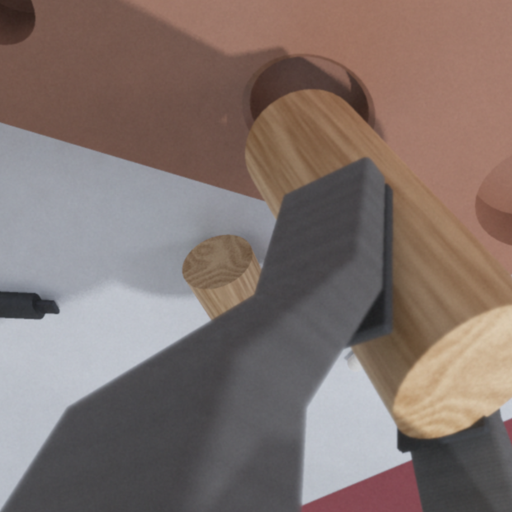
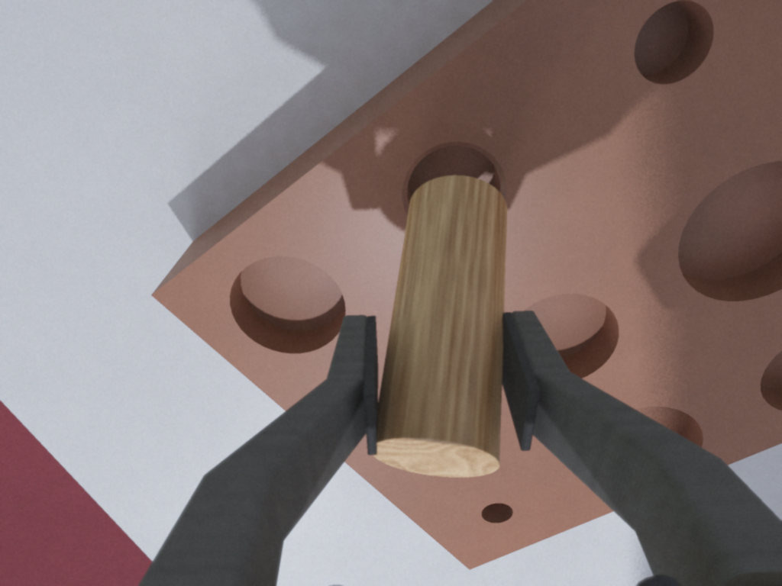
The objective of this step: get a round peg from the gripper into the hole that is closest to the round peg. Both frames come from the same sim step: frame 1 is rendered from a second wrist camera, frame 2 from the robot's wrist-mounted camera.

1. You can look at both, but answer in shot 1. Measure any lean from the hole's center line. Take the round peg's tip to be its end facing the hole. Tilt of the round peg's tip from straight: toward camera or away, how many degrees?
Away, 13°
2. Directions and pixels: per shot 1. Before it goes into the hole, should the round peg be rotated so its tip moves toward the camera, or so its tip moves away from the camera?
It should be rotated so its tip moves toward the camera.
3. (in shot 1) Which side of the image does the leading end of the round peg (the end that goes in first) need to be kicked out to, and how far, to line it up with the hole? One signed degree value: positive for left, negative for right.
-24°
